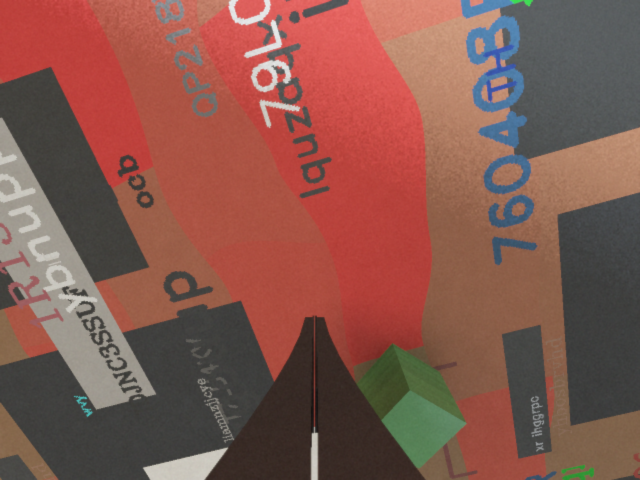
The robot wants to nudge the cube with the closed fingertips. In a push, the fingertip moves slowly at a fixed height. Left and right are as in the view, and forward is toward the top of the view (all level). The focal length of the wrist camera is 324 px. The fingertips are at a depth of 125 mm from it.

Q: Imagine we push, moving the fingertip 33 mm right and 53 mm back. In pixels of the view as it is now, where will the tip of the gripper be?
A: (390, 437)

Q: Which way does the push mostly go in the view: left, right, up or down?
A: down

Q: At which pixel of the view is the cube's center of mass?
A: (405, 402)

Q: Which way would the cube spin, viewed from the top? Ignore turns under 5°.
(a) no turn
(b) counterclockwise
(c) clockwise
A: b
